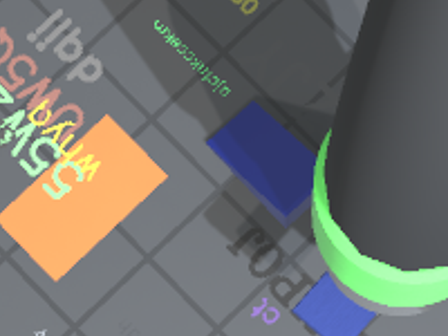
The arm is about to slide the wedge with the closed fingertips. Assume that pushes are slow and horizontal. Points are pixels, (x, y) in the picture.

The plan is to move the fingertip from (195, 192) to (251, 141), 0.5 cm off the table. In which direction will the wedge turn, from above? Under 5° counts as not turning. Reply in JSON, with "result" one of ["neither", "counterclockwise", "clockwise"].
{"result": "clockwise"}
